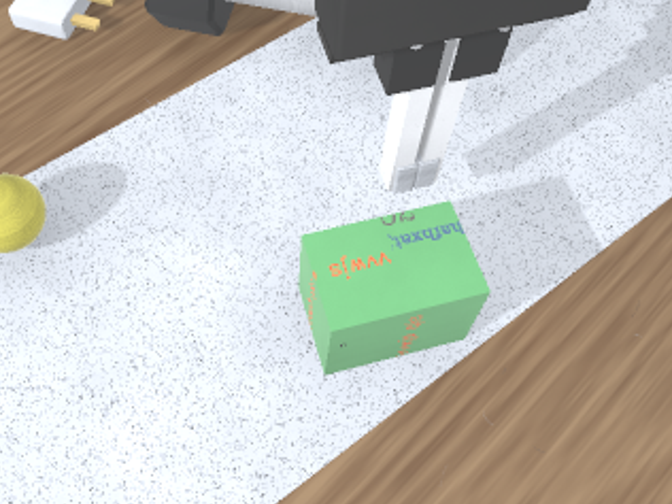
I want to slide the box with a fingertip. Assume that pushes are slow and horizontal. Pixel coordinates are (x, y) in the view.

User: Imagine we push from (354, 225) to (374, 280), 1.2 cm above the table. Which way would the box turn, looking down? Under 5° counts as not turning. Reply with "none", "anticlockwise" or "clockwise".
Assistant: none
